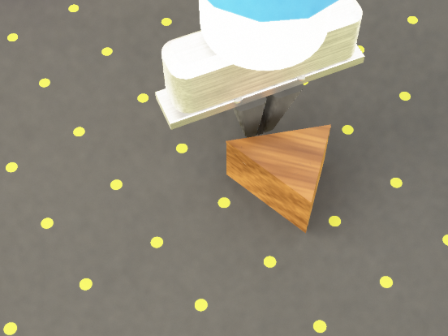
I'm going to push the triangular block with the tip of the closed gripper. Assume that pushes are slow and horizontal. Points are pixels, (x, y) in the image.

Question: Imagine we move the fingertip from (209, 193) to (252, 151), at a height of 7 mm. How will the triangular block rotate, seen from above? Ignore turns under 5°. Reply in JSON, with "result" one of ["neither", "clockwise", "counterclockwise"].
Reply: {"result": "clockwise"}
